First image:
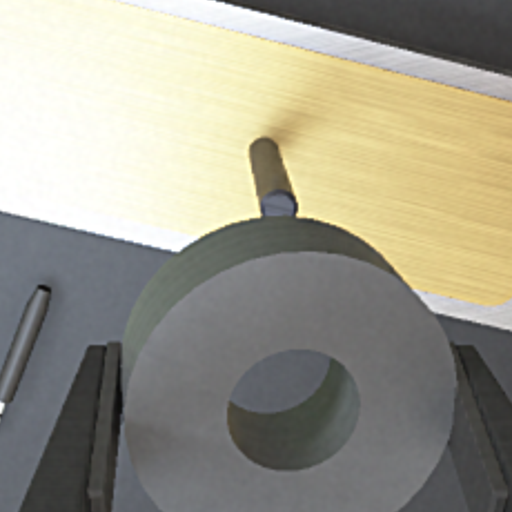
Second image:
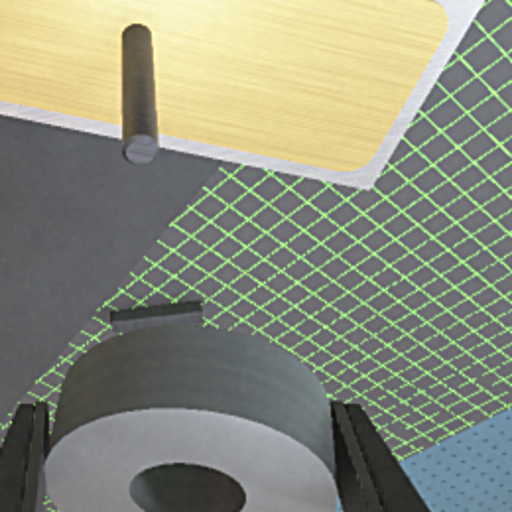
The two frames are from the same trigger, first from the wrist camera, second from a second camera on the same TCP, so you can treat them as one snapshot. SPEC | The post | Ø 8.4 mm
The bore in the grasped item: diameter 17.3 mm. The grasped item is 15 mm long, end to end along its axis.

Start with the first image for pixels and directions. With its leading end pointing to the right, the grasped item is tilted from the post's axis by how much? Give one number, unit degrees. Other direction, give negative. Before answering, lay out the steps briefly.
Leading end at (271, 358)
10 mm back along its center line: (286, 393)
If it were straight, that would be at (277, 393)
The difference has a component of 8.8 px to the right
At about 7.6 px/mm, that's 8.8 / 7.6 = 1.2 mm
Its tail end leans asin(1.2 / 10) = 7° that way, so its leading end points to the left
Answer: -7
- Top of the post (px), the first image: (279, 209)
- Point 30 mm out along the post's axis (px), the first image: (292, 258)
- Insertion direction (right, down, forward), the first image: [0.00, -0.27, 0.96]
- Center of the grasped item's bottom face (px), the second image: (192, 412)
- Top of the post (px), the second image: (140, 152)
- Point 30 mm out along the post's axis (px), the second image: (143, 245)
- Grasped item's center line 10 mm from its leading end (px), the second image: (188, 467)
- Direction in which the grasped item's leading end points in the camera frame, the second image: [0.12, -0.69, 0.71]
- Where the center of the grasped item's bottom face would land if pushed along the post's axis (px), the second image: (171, 151)
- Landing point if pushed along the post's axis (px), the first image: (247, 210)
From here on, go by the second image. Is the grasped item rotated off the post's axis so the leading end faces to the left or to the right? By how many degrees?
7° right
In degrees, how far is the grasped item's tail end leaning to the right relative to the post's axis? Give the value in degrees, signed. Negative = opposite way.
-7
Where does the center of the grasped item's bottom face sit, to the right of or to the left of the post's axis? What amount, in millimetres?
6.9 mm right
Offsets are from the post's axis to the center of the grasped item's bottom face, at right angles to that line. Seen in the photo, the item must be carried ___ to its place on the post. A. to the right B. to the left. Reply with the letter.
B
